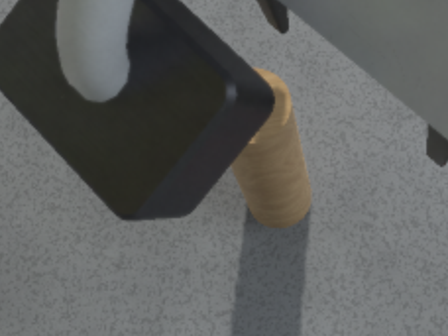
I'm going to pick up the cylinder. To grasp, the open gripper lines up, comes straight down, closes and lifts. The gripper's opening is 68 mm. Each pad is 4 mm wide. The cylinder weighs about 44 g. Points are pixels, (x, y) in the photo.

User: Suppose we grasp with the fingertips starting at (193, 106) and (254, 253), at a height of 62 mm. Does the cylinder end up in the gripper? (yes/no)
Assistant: no
